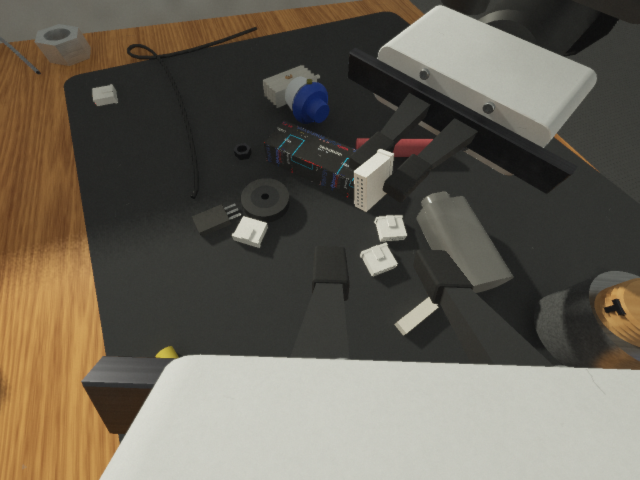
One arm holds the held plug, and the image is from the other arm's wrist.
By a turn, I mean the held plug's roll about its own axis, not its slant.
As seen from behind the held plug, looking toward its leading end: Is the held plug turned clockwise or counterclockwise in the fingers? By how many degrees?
15 degrees clockwise
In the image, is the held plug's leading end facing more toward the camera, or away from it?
Toward
